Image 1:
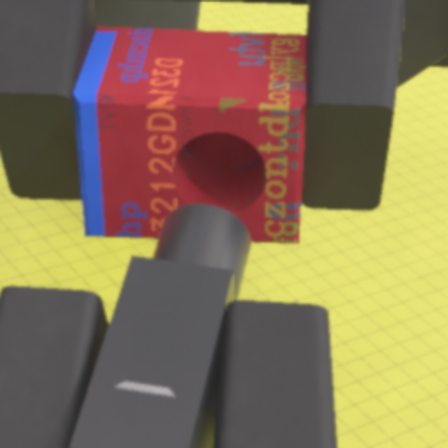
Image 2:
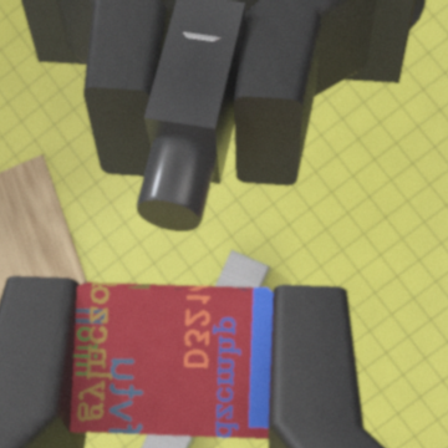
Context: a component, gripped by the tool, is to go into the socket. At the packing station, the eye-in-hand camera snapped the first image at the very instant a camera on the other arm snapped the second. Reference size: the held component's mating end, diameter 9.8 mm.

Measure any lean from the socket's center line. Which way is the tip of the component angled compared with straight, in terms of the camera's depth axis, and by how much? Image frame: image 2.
Toward the camera, 16°

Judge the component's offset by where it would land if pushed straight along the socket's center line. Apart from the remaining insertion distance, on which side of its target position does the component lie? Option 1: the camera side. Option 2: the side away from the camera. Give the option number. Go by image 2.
2

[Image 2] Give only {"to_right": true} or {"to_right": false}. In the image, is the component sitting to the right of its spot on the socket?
{"to_right": true}

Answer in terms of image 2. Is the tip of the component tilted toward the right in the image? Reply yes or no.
no

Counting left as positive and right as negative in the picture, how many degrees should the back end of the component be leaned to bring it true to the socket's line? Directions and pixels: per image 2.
11°

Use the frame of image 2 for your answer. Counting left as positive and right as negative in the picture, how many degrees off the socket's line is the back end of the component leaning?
-11°
